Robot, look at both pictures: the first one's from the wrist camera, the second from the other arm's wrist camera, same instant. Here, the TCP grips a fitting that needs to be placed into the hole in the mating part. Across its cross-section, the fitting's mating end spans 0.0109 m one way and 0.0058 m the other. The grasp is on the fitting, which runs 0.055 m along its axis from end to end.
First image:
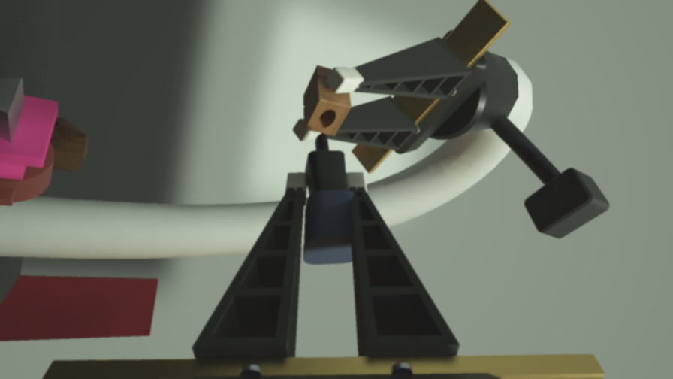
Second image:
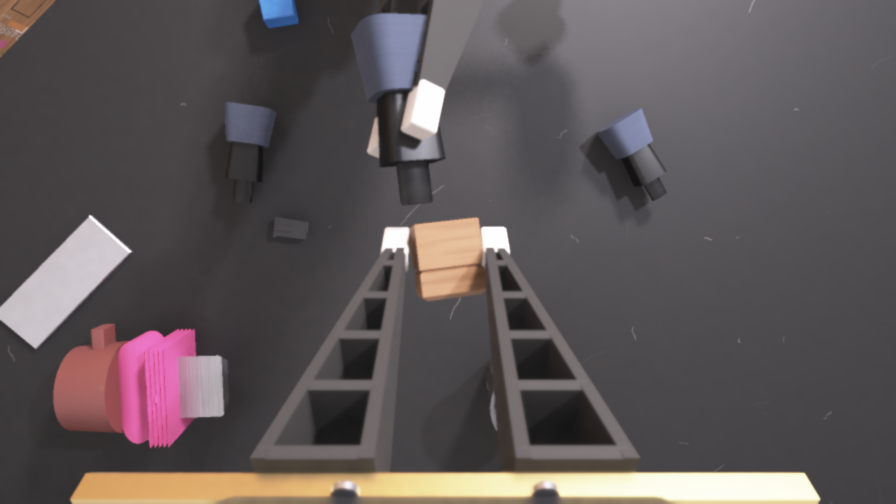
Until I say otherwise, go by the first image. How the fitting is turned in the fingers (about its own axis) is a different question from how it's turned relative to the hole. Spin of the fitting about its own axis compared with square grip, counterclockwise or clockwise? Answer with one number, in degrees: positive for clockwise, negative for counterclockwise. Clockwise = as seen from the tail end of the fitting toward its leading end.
9

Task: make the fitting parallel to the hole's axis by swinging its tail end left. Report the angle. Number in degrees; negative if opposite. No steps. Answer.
3

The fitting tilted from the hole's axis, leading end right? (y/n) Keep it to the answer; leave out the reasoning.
no

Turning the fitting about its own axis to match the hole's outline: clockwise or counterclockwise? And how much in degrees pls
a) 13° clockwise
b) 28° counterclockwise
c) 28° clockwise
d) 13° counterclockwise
a

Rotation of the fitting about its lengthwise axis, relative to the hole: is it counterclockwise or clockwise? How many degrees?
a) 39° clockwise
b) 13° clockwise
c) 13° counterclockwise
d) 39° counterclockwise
c

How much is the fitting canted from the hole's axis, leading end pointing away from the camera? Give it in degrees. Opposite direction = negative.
-1

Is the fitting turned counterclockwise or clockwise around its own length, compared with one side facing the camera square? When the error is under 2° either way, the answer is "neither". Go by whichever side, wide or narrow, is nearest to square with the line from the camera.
clockwise

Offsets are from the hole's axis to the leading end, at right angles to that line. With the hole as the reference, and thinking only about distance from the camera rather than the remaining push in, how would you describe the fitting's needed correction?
Closer to the camera

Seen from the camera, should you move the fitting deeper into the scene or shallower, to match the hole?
Shallower
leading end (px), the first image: (321,140)
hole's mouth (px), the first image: (327,118)
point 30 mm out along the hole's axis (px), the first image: (331,171)
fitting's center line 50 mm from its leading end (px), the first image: (334,238)
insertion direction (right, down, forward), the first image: [-0.07, -0.83, 0.55]
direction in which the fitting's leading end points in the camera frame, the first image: [-0.12, -0.84, 0.53]
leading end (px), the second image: (417,203)
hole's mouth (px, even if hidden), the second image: (442,222)
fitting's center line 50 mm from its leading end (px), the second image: (398,45)
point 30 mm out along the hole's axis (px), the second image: (431,130)
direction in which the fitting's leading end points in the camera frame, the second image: [0.11, 0.99, 0.07]
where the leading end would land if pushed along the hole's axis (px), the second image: (419,225)
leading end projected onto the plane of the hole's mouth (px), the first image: (320,129)

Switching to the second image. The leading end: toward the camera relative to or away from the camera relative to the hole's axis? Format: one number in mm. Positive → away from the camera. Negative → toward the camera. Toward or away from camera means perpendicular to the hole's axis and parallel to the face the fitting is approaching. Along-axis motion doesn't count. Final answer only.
-0.7

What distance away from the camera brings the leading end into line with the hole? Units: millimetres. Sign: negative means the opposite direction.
0.7
